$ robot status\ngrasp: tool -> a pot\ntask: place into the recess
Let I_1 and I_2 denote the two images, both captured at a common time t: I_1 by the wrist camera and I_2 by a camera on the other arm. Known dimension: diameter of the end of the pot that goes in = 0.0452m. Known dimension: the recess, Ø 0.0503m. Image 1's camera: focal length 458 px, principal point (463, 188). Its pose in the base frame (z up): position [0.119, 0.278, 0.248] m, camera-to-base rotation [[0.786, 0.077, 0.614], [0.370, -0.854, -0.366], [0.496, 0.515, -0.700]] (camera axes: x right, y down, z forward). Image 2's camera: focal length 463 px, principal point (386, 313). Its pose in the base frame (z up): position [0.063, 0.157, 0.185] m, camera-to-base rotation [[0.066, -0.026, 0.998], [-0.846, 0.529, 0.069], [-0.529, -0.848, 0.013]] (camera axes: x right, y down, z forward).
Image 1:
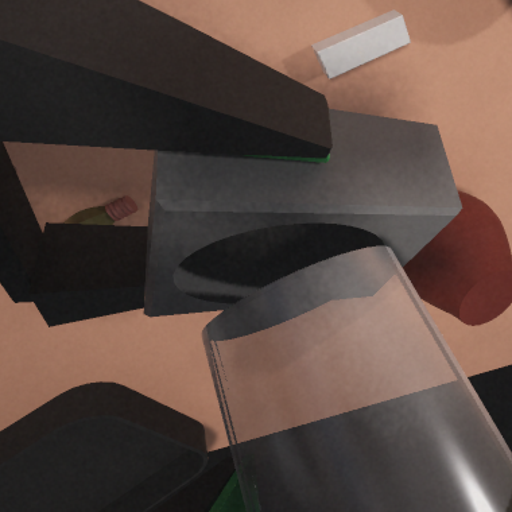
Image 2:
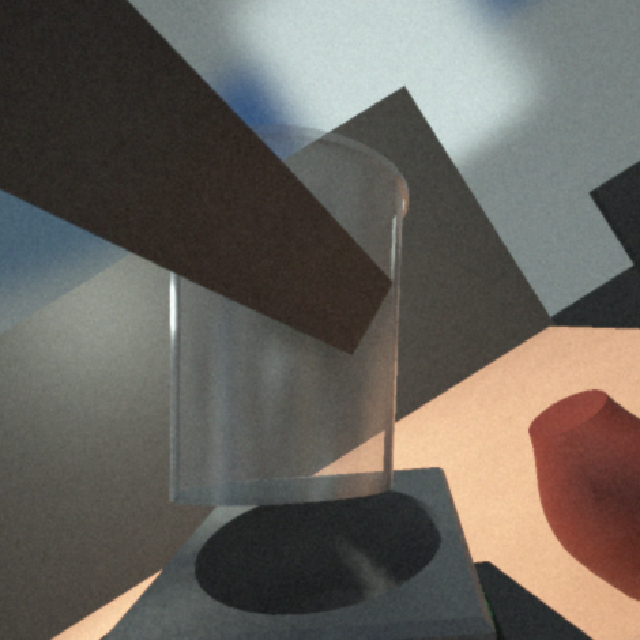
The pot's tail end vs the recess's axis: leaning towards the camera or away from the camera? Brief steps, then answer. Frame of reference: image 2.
If it were straight, the pot would be seen about 69° from end-on
It's seen about 85° from end-on
Its tail end leans 85 - 69 = 16° away from the camera, so its tip points towards the camera
Final answer: away
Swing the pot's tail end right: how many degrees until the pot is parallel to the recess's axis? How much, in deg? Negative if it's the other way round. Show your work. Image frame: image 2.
Tip at (286, 490)
30 mm back along its center line: (289, 351)
If it were straight, that would be at (274, 350)
The difference has a component of 13.7 px right
At about 4.65 px/mm, that's 13.7 / 4.65 = 2.9 mm
Its tail end leans asin(2.9 / 30) = 6° that way, so its tip points left
Final answer: -6
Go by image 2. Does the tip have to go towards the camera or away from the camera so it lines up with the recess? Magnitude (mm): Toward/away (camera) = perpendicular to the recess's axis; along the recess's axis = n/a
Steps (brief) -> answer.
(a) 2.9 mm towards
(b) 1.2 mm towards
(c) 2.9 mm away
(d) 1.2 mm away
Image 2: tip at (286, 490), recess at (323, 534)
Image 1: tip at (305, 292), recess at (288, 268)
Let g be the gap along the axis, d the offset away from image 2's camera, and s the offset to the right in image 2
s ≈ -6.9 mm
In image 2 it looks 9.5 mm out along the axis: 0.9 g + 0.44 d + 0.02 s = 9.5
In image 1 it looks 3.2 mm across the axis (right is positive): 1.0 d - 0.05 s = 3.2
Solving: g = 9.3 mm, d = 2.9 mm
Final answer: a
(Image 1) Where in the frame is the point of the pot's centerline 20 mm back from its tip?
(339, 371)
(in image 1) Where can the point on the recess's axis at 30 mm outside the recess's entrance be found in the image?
(301, 391)
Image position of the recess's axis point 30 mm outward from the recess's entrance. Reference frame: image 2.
(311, 392)
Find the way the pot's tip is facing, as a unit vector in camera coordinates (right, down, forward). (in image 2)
[0.03, 0.96, -0.26]
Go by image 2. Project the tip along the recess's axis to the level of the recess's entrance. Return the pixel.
(289, 533)
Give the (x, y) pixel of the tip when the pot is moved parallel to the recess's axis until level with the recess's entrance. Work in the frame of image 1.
(301, 256)
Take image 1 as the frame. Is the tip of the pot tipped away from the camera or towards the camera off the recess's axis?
towards
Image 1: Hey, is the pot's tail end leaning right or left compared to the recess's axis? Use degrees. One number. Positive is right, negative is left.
15
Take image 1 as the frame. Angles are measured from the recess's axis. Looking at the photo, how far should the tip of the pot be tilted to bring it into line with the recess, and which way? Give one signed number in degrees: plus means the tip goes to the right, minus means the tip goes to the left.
15°
